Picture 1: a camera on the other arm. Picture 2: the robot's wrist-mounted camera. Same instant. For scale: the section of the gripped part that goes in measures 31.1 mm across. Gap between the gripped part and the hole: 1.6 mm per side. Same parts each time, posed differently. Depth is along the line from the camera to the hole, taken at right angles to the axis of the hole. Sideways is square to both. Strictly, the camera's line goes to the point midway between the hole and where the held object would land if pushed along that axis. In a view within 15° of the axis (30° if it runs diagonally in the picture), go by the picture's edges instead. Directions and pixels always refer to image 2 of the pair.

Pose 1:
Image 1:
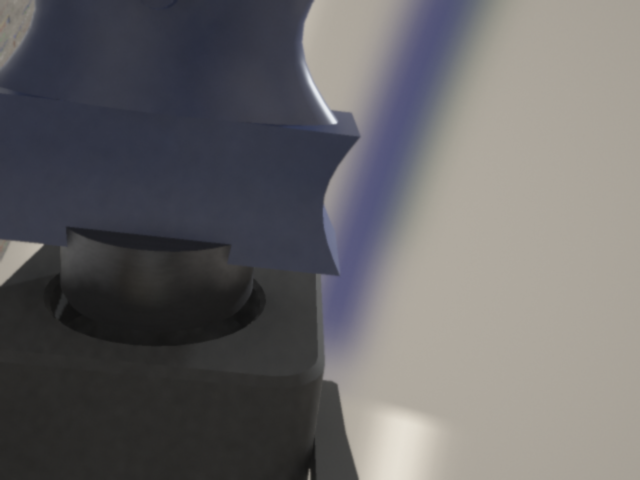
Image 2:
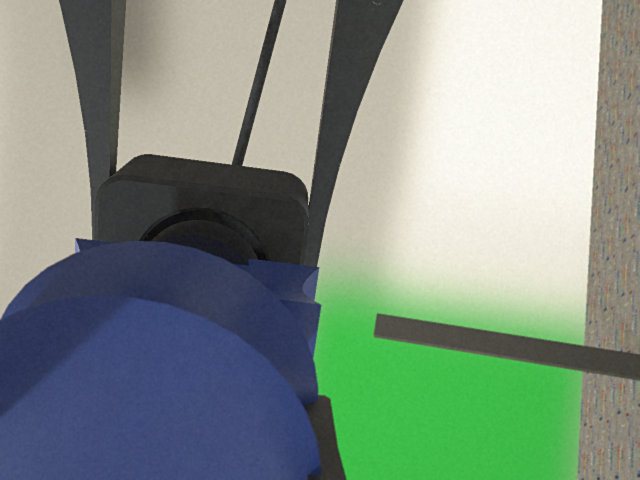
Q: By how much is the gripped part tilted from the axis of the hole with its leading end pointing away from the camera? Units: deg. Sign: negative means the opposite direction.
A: 0
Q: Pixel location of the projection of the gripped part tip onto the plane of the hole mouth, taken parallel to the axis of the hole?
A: [202, 274]
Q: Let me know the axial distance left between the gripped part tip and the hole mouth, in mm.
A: 0.5 mm

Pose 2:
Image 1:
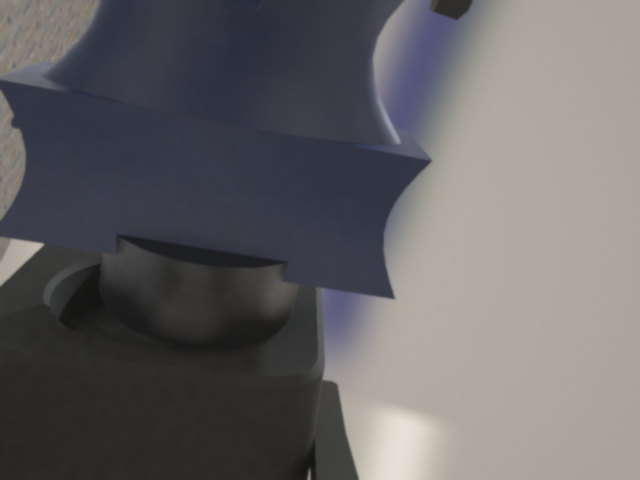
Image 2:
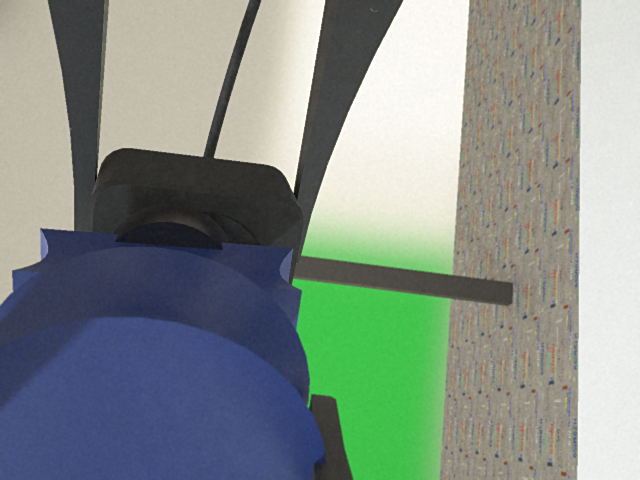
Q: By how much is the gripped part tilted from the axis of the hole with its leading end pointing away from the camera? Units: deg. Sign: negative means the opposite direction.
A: 1
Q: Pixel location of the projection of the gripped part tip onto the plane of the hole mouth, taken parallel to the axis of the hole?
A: [171, 256]
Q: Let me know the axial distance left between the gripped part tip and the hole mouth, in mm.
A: 1.4 mm

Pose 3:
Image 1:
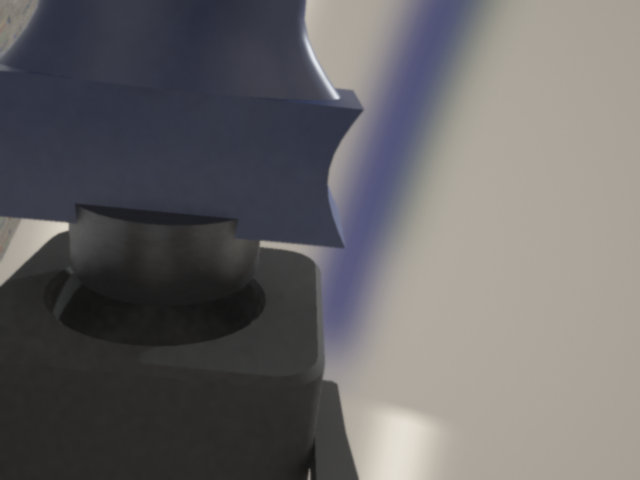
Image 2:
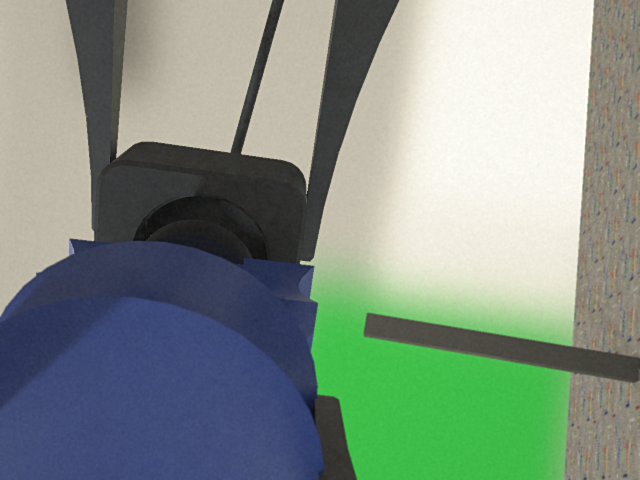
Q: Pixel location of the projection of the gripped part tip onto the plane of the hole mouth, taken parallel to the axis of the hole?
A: [198, 270]
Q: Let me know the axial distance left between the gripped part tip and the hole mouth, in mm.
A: 3.5 mm
